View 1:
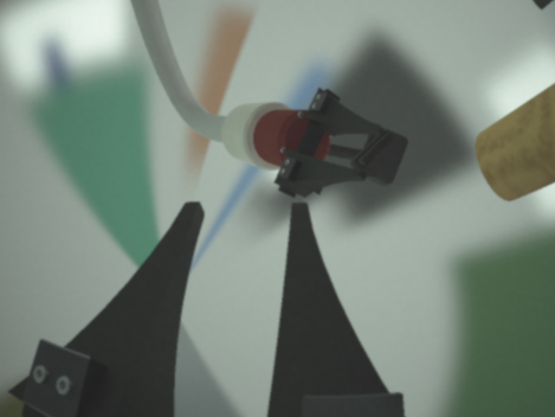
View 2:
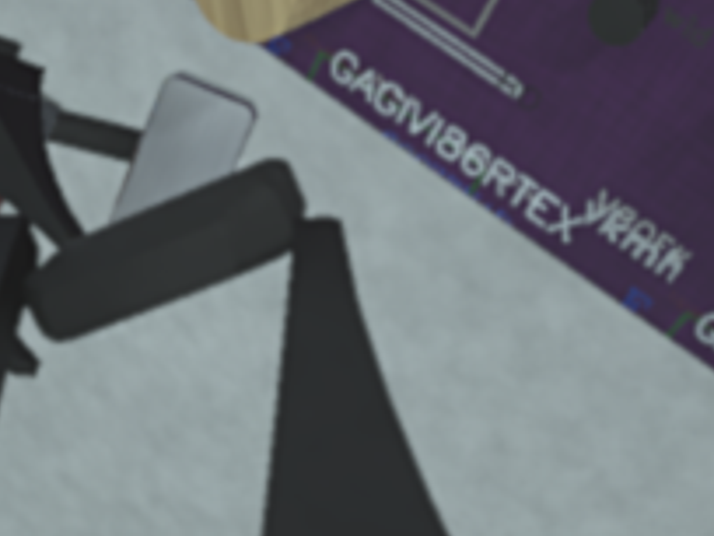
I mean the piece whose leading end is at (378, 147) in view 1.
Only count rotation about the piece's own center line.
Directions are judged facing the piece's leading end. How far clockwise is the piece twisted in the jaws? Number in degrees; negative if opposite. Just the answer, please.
22
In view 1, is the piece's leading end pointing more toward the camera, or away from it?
Toward
